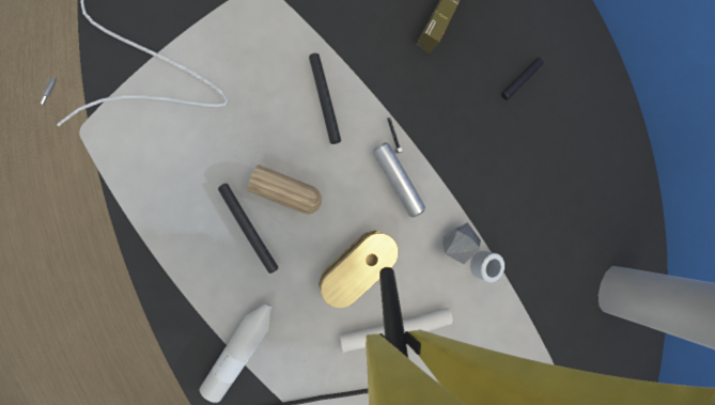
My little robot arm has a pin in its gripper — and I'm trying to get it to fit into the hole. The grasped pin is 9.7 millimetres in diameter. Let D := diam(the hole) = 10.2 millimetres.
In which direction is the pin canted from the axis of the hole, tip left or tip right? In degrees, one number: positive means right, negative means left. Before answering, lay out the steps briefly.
Tip at (386,272)
50 mm back along its center line: (393,321)
If it were straight, that would be at (412,292)
The difference has a component of 16.2 px left
At about 1.94 px/mm, that's 16.2 / 1.94 = 8.4 mm
Its back end leans asin(8.4 / 50) = 10° that way, so its tip points right
=> 10
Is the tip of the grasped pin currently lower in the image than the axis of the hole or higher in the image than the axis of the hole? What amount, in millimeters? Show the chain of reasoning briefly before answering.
Tip at (386,272), hole at (371,260)
Gap along the axis ≈ 43.8 mm
Pushed straight in, it lands at (371,260)
Its miss has a component of 0.8 px down in the image
Scale that way ≈ 1.29 px/mm
Offset = 0.8 / 1.29 = 0.6 mm
=> lower, 0.6 mm
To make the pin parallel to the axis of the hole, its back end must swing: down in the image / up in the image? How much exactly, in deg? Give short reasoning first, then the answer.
Tip at (386,272)
50 mm back along its center line: (393,321)
If it were straight, that would be at (412,292)
The difference has a component of 29.6 px down in the image
At about 1.93 px/mm, that's 29.6 / 1.93 = 15.3 mm
Its back end leans asin(15.3 / 50) = 18° that way, so its tip points up in the image
=> up, 18 degrees
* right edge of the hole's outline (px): (378,259)
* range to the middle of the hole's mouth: 24.6 cm
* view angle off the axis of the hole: 16 degrees
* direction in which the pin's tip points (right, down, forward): [0.15, -0.28, 0.95]
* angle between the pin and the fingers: 24 degrees
